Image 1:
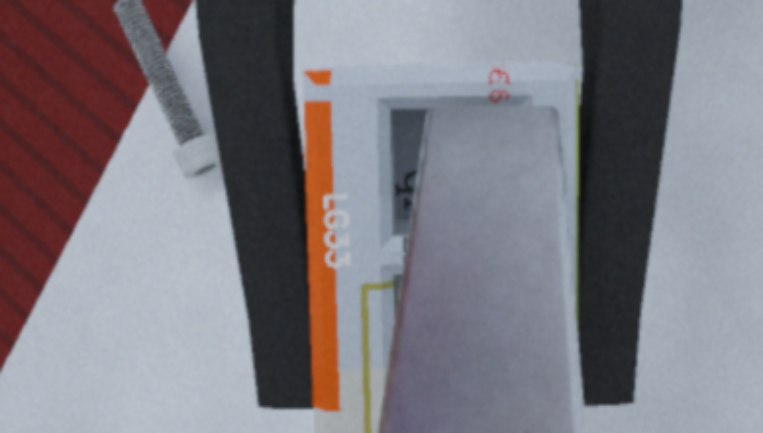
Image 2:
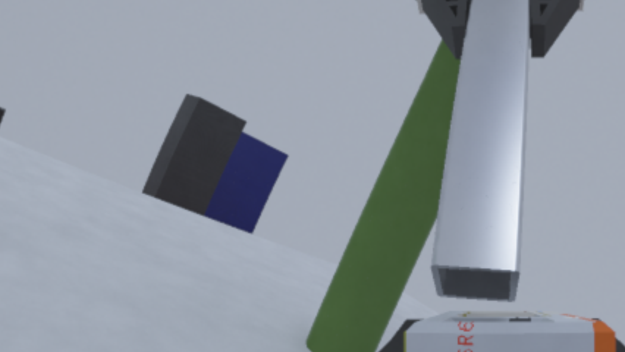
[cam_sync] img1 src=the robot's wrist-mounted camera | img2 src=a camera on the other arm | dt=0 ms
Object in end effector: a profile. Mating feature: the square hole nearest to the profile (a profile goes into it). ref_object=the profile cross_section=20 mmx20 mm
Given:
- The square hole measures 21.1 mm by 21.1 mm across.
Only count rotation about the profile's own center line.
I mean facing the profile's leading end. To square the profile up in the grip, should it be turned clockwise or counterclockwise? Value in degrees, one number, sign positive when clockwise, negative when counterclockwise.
-3

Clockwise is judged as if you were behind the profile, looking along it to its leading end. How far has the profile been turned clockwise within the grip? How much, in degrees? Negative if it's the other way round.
-3

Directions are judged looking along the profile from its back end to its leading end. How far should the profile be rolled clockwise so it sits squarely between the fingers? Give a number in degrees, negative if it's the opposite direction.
+3

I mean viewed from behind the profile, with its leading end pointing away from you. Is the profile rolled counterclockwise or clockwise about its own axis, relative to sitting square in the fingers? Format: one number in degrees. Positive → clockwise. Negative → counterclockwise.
-3
